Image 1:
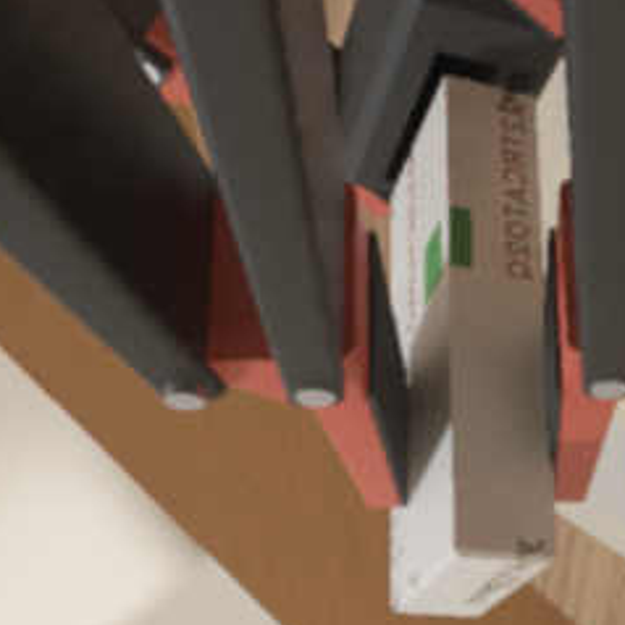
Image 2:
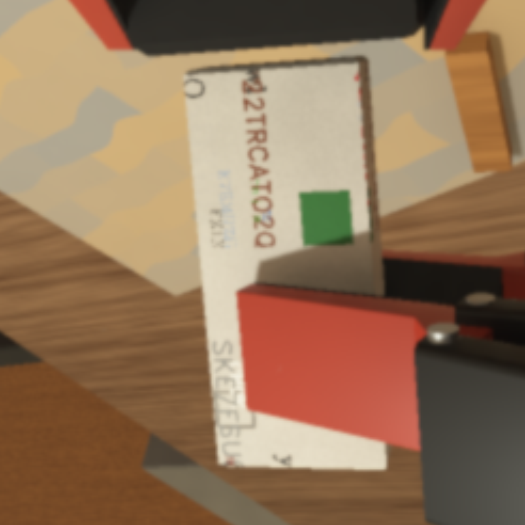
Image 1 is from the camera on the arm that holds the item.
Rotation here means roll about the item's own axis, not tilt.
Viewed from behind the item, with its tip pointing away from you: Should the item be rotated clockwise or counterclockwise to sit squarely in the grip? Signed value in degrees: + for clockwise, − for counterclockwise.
-21
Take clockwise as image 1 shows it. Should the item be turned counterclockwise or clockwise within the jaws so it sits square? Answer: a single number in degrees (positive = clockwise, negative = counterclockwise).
-21
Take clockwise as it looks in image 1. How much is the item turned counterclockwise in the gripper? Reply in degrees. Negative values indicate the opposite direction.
-21
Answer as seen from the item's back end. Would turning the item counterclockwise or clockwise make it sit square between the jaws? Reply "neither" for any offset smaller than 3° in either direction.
counterclockwise
